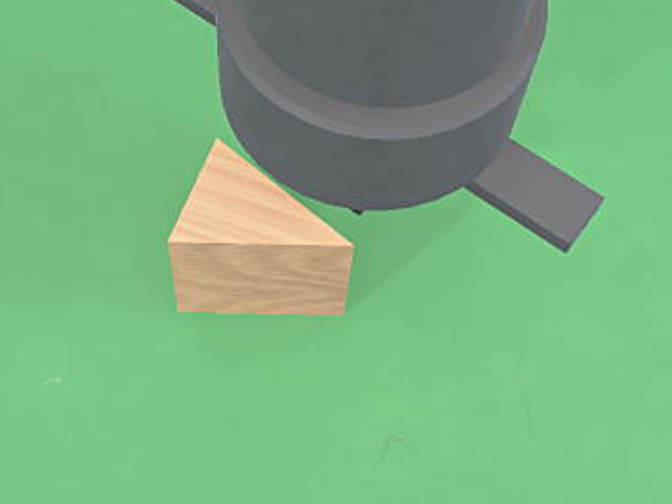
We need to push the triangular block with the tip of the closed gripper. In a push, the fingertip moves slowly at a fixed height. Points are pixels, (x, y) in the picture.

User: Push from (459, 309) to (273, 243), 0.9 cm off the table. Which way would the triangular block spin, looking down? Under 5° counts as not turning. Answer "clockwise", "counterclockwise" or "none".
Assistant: none
